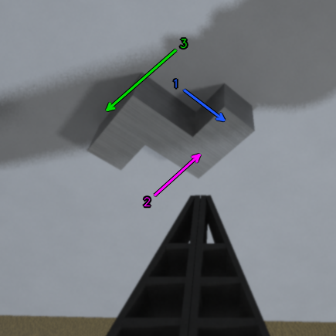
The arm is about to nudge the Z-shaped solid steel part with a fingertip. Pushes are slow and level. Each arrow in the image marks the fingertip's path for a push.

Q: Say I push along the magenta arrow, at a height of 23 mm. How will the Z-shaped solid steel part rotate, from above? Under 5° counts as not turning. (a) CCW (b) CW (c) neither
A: a
